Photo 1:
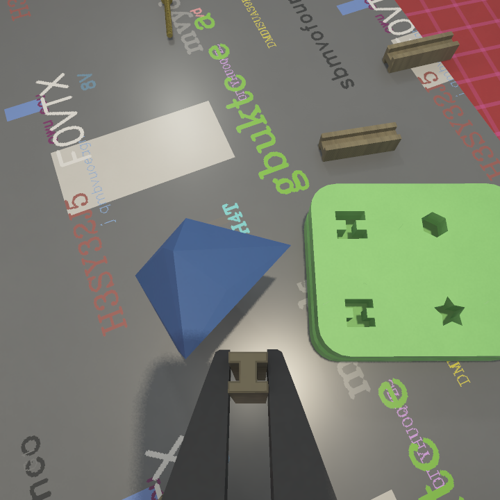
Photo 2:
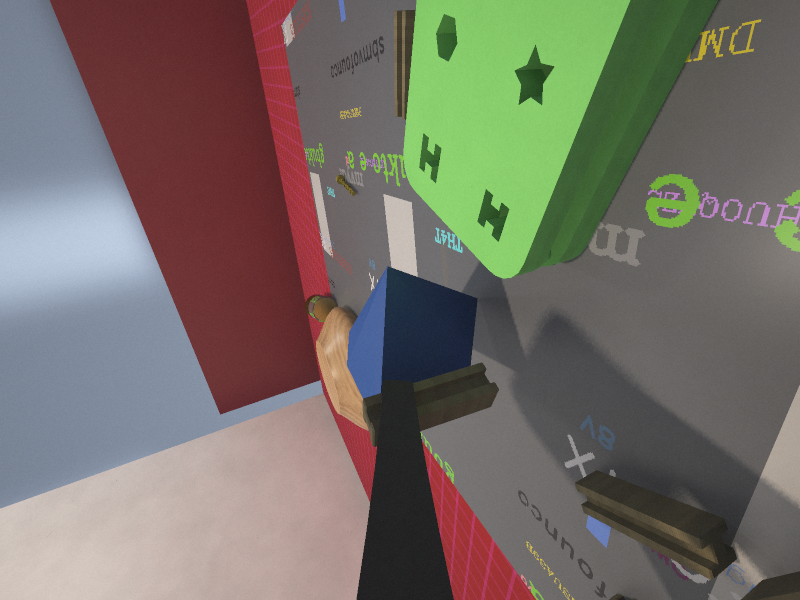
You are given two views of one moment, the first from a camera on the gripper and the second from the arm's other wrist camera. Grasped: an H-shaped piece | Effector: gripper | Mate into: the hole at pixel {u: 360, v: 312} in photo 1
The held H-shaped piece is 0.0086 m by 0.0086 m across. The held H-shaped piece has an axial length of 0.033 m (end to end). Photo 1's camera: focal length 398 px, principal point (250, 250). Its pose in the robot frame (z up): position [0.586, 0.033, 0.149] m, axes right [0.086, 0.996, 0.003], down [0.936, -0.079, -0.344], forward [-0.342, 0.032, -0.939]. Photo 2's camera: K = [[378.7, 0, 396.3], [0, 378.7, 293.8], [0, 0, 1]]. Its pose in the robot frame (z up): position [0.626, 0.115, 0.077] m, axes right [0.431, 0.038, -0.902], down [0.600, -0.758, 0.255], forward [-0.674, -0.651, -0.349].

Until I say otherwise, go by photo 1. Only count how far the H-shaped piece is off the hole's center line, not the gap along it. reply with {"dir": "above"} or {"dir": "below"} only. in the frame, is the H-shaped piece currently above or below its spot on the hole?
{"dir": "below"}
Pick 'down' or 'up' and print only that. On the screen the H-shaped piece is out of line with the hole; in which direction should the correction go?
up
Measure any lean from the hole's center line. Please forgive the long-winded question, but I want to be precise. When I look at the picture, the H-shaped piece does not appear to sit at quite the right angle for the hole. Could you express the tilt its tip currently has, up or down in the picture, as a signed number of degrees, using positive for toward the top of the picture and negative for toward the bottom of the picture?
-5°
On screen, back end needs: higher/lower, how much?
Lower, 5°
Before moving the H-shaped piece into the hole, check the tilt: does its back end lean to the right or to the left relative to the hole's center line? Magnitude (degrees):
left, 1°
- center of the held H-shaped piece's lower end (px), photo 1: (250, 387)
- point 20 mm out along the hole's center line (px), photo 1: (378, 298)
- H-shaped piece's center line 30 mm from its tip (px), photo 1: (248, 373)
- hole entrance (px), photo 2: (492, 215)
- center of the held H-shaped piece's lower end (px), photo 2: (487, 384)
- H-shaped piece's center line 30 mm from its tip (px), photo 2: (379, 419)
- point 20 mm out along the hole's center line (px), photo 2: (419, 232)
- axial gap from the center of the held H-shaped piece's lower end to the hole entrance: 7.1 mm
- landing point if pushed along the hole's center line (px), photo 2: (509, 375)
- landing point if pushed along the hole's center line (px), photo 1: (250, 388)
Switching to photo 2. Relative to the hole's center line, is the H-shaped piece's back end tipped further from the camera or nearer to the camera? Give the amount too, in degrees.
further, 4°
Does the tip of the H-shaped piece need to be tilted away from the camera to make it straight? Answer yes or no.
yes
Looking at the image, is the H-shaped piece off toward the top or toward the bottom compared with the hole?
It's off toward the bottom of the image.
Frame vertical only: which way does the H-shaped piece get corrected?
Toward the top
